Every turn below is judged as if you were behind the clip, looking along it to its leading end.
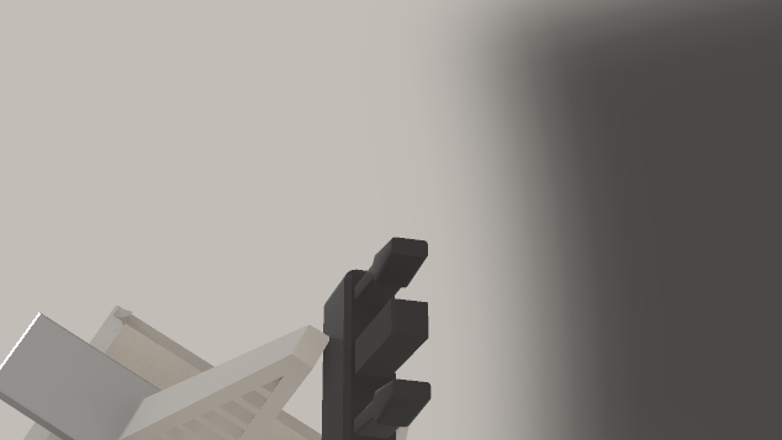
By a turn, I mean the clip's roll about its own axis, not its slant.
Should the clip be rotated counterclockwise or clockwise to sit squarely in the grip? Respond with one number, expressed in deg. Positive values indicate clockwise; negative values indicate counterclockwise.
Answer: -28
